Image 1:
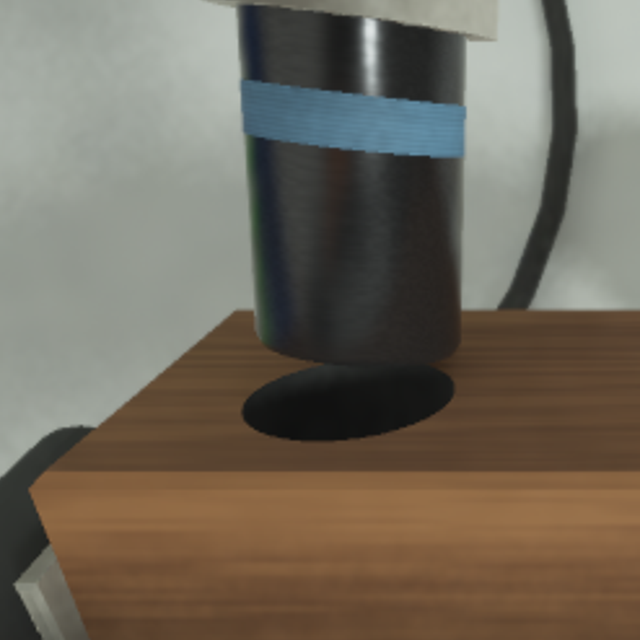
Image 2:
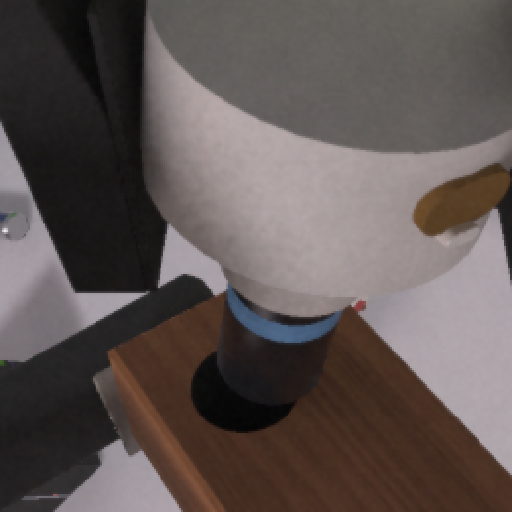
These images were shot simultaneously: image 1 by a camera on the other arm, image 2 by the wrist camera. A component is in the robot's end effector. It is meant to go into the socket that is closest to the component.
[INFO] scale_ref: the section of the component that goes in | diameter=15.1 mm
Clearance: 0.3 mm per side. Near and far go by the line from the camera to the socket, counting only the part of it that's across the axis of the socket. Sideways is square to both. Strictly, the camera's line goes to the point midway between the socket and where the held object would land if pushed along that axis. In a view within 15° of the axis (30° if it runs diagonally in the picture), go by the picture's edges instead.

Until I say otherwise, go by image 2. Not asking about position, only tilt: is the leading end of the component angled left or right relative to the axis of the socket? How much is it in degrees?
11.1 degrees left

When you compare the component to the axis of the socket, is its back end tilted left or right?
right

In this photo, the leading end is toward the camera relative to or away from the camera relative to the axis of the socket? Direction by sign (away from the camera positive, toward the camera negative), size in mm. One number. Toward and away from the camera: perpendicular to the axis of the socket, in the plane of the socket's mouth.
1.7

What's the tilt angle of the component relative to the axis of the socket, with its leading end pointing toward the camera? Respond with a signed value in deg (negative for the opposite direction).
-1.7

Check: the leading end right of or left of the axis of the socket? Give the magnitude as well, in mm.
3.6 mm right

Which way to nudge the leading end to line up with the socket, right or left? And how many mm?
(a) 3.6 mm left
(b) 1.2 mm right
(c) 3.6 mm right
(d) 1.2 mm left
a
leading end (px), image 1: [361, 344]
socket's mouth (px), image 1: [350, 396]
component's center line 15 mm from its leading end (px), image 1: [357, 137]
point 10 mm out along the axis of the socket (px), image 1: [324, 266]
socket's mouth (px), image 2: [245, 385]
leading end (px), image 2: [269, 361]
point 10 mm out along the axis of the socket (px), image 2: [240, 342]
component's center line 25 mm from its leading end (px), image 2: [298, 241]
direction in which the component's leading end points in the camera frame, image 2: [-0.19, 0.67, 0.72]
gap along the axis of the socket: 2.7 mm
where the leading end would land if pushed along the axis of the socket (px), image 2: [270, 372]
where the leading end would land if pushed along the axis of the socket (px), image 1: [367, 376]

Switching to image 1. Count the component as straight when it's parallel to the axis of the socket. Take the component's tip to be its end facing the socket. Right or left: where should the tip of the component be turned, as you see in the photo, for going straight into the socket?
right
